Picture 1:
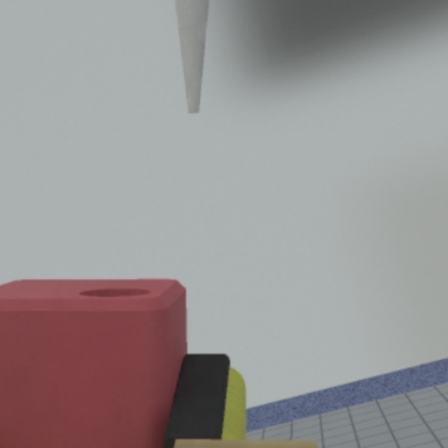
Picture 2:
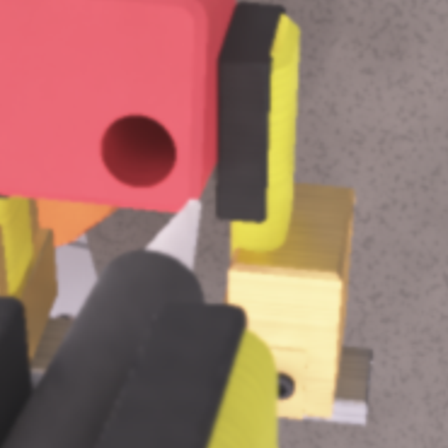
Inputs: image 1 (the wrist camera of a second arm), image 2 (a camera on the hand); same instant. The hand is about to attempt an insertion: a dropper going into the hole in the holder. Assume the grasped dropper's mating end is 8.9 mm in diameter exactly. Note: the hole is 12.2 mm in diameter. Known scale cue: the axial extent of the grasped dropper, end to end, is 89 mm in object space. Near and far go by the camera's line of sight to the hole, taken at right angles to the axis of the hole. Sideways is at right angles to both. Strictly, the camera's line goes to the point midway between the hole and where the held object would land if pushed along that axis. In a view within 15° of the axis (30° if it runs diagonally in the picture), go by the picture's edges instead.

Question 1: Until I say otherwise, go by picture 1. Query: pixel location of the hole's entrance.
x=115, y=292

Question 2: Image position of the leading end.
x=193, y=112

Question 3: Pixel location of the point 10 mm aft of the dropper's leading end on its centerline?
x=192, y=47

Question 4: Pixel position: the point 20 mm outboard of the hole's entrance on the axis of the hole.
x=110, y=170

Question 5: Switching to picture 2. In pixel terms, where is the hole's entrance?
x=138, y=151

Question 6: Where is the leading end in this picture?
x=194, y=205

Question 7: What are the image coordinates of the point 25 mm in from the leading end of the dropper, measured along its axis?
x=162, y=274

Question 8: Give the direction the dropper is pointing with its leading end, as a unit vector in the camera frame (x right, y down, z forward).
[0.06, -0.43, 0.90]

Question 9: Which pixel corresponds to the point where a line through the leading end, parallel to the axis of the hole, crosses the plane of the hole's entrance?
x=224, y=142

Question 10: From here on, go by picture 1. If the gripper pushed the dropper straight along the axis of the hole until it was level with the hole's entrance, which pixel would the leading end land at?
x=196, y=290

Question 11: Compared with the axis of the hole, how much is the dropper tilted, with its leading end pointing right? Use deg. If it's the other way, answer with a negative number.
0

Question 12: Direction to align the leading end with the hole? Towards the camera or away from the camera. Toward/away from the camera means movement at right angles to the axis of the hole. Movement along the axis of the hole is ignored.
towards

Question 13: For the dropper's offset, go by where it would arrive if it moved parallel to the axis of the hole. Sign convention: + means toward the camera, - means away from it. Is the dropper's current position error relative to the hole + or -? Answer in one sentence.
The error is -.
